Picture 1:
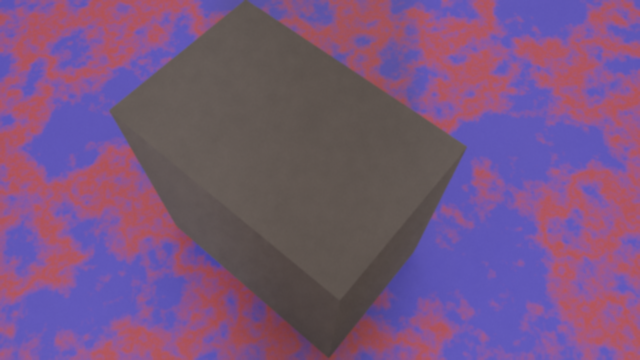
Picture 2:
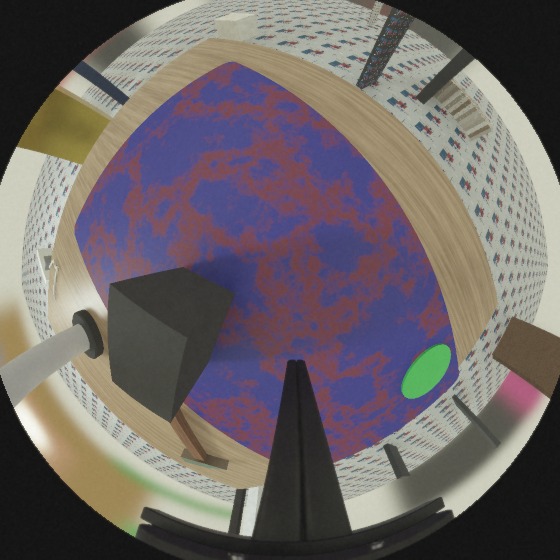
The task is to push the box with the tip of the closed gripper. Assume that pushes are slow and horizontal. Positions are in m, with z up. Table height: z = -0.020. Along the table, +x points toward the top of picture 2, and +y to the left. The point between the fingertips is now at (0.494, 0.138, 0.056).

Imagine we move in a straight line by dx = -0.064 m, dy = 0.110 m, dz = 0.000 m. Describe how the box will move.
It slides, and turns clockwise by about 15° (seen from above).

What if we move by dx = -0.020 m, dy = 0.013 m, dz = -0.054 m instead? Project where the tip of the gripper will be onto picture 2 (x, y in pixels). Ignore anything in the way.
(277, 346)

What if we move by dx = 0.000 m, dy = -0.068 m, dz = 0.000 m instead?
(395, 353)
